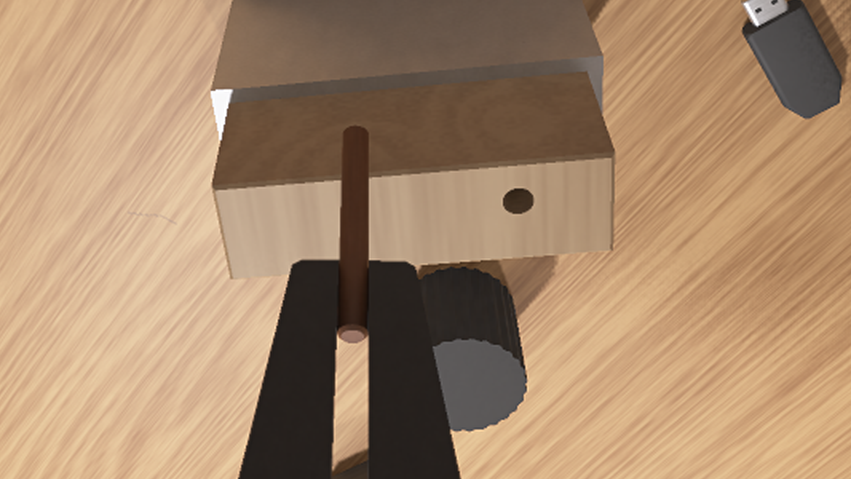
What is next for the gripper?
Swing the held object's back end 14.1 degrees towards the camera, pivoting on its tip. Move the held object 25.0 mm right and 17.4 mm away from the camera. Then guide it straight in.
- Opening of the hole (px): x=518, y=201
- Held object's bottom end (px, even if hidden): x=355, y=132
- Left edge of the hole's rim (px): x=502, y=202
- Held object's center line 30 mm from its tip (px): x=353, y=284
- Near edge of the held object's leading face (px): x=354, y=125
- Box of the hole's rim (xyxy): [502, 188, 534, 214]
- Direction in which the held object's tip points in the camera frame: [0.03, -0.73, 0.69]
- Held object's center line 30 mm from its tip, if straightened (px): x=354, y=245
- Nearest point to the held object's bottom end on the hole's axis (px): x=519, y=207
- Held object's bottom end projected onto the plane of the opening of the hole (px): x=355, y=126
